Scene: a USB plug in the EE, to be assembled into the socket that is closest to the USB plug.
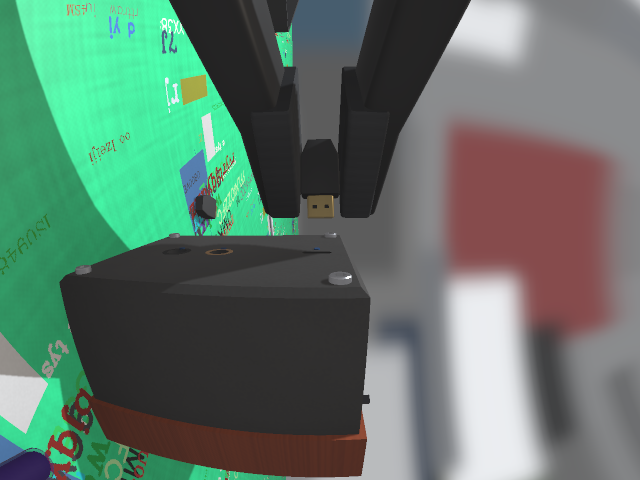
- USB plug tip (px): [320, 217]
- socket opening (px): [316, 252]
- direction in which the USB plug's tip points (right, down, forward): [0.02, 0.99, -0.11]
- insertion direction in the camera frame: [0.00, 0.99, 0.17]
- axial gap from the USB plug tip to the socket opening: 9.8 mm
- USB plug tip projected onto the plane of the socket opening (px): [320, 249]
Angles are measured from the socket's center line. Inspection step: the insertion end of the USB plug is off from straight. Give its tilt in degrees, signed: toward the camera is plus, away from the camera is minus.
16°
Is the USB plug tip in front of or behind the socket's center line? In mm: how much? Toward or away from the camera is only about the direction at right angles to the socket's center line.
4.7 mm behind
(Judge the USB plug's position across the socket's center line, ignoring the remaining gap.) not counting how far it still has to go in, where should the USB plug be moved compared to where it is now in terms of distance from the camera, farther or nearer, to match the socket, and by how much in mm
nearer, 4.7 mm
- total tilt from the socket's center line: 16 deg
